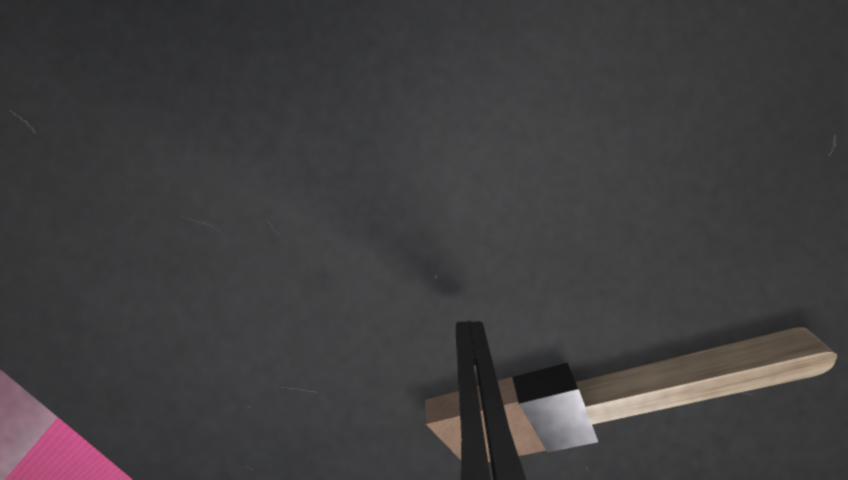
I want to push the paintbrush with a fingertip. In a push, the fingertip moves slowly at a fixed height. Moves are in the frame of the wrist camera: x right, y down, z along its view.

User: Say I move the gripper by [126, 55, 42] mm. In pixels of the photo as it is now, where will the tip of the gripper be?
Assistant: [715, 414]

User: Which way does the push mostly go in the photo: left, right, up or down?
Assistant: right

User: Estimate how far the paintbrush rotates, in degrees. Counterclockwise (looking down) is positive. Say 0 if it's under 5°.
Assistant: -26

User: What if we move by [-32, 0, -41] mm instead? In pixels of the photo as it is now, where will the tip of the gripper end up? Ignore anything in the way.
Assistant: [361, 365]
